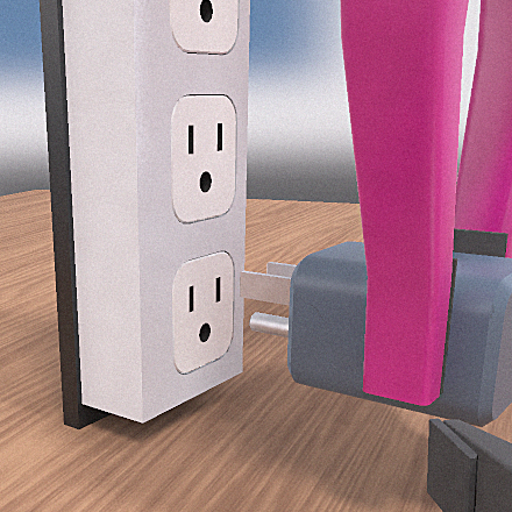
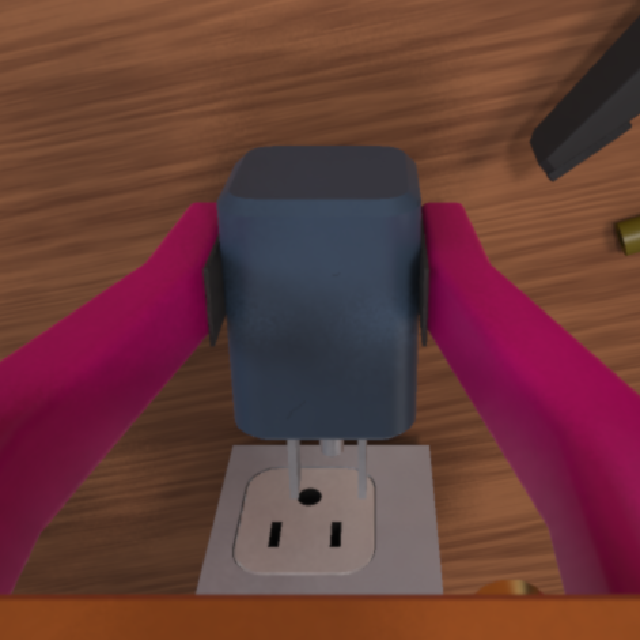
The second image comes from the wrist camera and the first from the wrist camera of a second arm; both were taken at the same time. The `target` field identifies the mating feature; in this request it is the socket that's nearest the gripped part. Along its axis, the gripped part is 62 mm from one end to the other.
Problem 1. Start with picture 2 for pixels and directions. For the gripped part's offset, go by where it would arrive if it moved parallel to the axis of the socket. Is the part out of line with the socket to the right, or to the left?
right
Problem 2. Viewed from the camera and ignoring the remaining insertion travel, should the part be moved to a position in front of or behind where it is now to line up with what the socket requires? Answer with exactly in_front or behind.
behind
